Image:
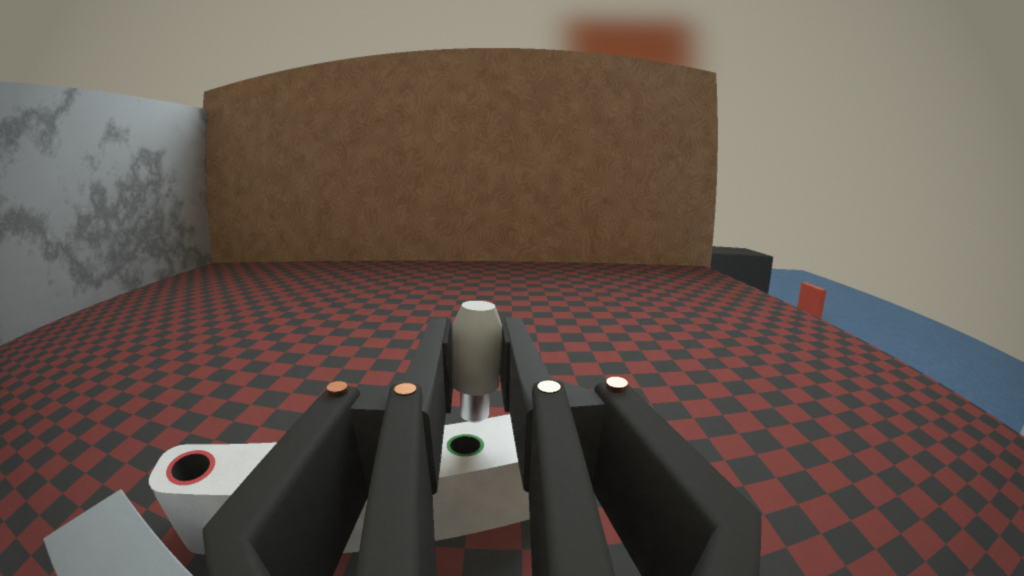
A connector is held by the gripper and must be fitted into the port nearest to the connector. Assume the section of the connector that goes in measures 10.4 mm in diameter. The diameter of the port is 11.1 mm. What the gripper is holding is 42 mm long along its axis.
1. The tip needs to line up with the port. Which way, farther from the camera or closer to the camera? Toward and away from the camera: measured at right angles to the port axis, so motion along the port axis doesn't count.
Closer

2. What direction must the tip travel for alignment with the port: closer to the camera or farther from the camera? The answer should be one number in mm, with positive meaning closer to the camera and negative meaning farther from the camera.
4.7

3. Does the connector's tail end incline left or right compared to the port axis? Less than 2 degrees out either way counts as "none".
Right

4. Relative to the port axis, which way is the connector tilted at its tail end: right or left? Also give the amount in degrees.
Right, 3 degrees
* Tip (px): (474, 417)
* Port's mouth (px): (465, 444)
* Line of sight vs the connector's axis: 57 degrees
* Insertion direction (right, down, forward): [-0.02, 0.97, 0.24]
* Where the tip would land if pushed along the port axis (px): (474, 437)
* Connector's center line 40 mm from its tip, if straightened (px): (471, 312)
